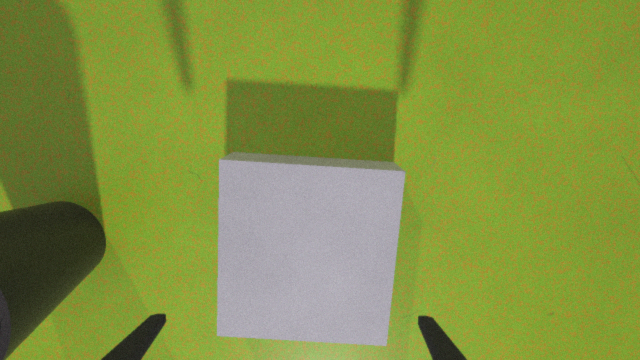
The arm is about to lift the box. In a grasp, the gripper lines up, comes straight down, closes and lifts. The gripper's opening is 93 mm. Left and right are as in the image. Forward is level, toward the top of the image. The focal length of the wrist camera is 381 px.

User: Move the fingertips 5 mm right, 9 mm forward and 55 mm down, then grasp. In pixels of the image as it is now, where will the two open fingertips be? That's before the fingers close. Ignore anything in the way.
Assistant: (217, 242) and (401, 244)

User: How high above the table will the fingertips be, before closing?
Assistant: 11 mm

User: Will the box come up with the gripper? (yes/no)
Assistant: yes

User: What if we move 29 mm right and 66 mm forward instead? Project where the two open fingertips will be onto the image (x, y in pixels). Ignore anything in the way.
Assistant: (236, 138) and (513, 140)

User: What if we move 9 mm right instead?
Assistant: (190, 318) and (441, 320)

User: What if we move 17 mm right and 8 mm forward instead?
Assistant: (210, 297) and (465, 299)

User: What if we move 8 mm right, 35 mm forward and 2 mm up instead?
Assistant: (177, 229) and (446, 231)
